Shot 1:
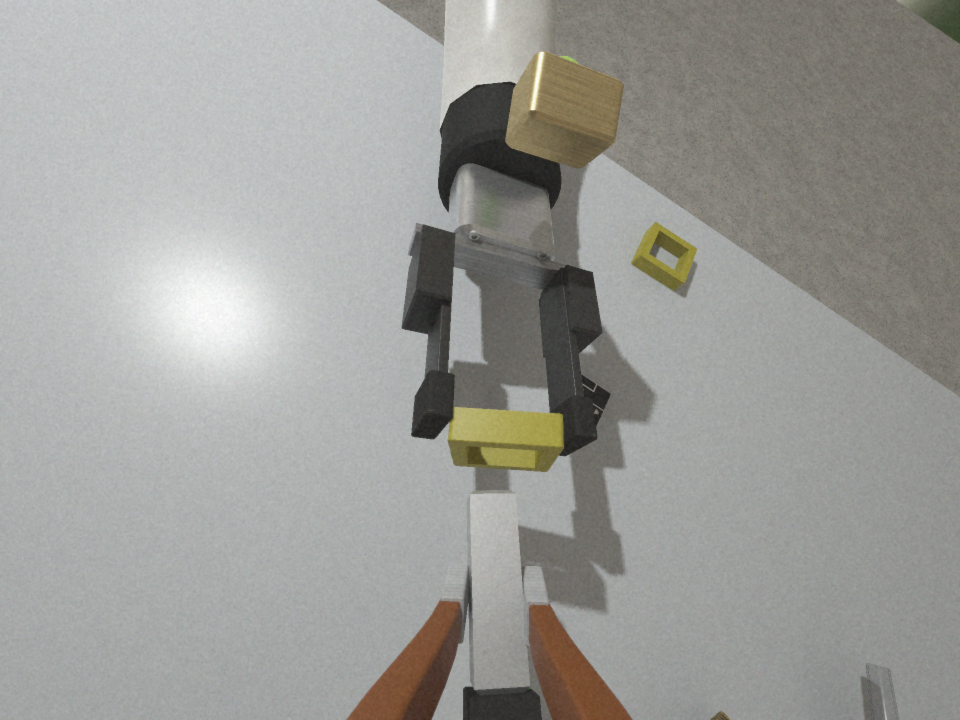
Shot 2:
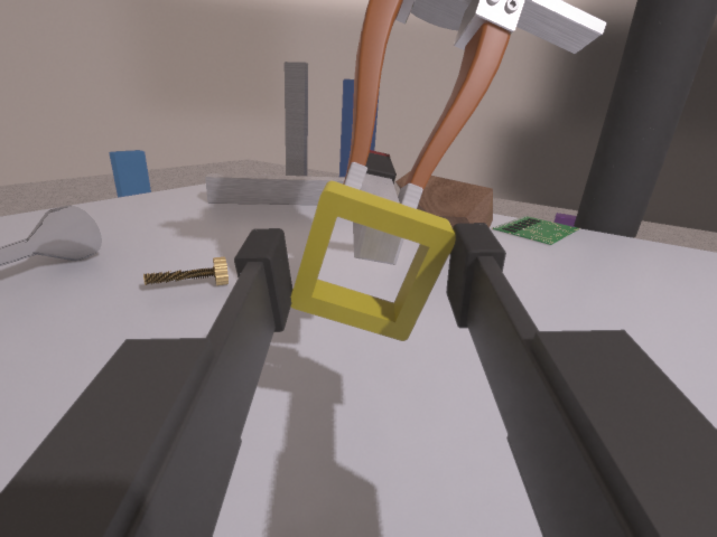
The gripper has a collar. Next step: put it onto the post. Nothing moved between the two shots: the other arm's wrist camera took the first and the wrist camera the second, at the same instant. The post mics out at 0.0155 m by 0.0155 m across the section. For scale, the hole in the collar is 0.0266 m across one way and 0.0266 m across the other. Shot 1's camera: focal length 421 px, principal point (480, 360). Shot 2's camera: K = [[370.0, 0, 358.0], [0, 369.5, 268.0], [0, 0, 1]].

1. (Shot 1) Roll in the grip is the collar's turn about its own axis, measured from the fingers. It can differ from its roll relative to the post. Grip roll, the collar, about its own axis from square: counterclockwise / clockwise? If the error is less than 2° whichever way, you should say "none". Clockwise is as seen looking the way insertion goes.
Clockwise
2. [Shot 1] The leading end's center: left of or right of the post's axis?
Right
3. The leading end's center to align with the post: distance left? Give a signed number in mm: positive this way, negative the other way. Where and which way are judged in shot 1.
+5
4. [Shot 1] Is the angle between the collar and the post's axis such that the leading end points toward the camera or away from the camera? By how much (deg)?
Away, 3°
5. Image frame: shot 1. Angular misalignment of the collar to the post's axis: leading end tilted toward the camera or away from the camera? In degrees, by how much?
Away, 3°
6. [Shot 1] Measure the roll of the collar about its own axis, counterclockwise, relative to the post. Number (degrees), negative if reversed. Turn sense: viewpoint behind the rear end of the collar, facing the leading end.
-6
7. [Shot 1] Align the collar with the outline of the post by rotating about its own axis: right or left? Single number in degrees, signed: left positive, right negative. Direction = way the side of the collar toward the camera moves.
-6
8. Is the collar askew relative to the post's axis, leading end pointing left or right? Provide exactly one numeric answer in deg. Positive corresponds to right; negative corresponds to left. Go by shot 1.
-6
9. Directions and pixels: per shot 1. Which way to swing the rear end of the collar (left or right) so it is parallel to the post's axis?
Left
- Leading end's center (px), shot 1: (502, 457)
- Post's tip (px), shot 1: (489, 494)
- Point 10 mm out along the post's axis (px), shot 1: (488, 466)
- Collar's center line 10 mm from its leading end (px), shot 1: (503, 431)
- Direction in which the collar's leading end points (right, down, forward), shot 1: [-0.07, 0.89, -0.45]
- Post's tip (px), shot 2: (380, 245)
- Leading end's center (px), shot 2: (369, 256)
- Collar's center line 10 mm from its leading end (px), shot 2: (368, 270)
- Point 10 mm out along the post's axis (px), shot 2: (383, 259)
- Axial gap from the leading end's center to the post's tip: 13 mm
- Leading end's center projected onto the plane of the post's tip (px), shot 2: (367, 238)
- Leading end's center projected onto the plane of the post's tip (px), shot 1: (505, 493)
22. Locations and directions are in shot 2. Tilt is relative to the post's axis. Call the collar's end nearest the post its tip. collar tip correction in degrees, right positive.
-4
